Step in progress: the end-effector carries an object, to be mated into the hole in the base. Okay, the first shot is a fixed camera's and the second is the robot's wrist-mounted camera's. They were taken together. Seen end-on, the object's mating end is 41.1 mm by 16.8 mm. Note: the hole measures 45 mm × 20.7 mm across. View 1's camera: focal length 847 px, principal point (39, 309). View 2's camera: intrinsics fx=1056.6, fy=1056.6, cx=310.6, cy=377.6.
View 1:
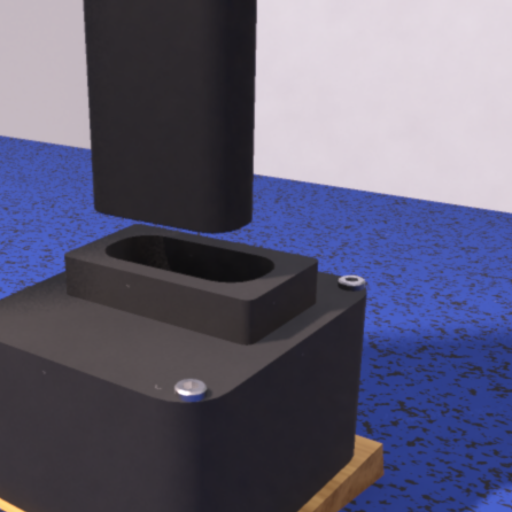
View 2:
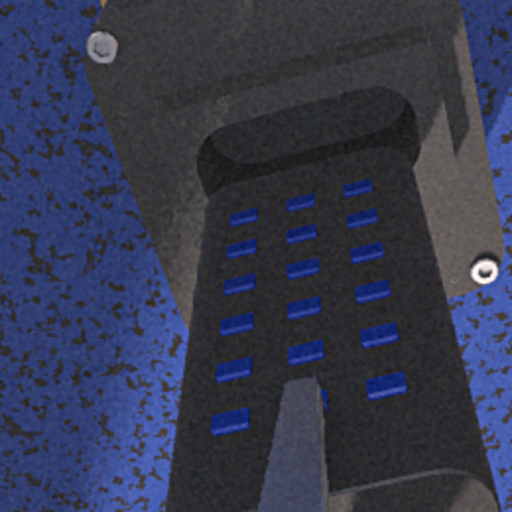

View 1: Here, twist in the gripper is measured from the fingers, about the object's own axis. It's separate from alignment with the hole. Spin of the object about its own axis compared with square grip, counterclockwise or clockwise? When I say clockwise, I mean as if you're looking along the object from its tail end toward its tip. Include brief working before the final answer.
Across its tip, its midline runs from (104, 202) to (244, 227)
Square in the fingers, that would run from (108, 201) to (240, 229)
So it's rolled about 4° counterclockwise
=> counterclockwise
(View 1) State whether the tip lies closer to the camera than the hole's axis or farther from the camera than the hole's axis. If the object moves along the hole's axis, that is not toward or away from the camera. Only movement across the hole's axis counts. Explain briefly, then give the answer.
View 1: tip at (169, 214), hole at (185, 256)
View 2: tip at (311, 204), hole at (308, 155)
Let g be the gap along the axis, d the offset away from view 1's camera, and s the offset to the right in view 1
s ≈ -3.8 mm
In view 1 it looks 10.4 mm out along the axis: 0.94 g + 0.34 d = 10.4
In view 2 it looks 9.4 mm out along the axis: 0.38 g - 0.62 d - 0.69 s = 9.4
Solving: g = 12.3 mm, d = -3.4 mm
=> closer
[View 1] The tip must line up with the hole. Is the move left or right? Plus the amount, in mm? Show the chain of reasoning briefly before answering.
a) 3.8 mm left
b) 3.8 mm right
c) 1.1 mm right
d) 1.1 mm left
Tip at (169, 214), hole at (185, 256)
Gap along the axis ≈ 12.2 mm
Pushed straight in, it lands at (170, 261)
Its miss has a component of 15.5 px left
Scale that way ≈ 4.08 px/mm
Offset = 15.5 / 4.08 = 3.8 mm
=> b
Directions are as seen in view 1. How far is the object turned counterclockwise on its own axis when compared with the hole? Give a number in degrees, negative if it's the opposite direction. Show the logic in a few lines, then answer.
Across its tip, its midline runs from (104, 202) to (244, 227)
Matched to the hole, that would run from (104, 202) to (244, 227)
So it's rolled about 0°
=> 0
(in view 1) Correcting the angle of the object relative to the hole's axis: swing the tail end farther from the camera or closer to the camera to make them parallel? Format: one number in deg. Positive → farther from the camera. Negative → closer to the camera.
0
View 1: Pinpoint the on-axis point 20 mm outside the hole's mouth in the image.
(185, 178)
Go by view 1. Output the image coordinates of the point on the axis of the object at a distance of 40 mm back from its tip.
(166, 41)
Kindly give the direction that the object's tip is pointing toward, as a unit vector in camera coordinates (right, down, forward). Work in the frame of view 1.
[0.08, 0.92, 0.39]
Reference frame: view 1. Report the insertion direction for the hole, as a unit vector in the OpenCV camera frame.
[0.08, 0.92, 0.39]
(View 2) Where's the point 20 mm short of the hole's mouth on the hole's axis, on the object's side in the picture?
(311, 197)
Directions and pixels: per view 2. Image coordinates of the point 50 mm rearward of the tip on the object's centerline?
(318, 345)
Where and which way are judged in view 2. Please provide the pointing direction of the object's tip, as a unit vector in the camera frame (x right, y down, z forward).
[-0.02, -0.57, 0.82]
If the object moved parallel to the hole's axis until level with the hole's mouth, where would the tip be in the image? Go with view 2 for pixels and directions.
(309, 178)
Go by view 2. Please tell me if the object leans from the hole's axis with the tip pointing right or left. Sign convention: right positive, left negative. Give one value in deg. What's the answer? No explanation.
0
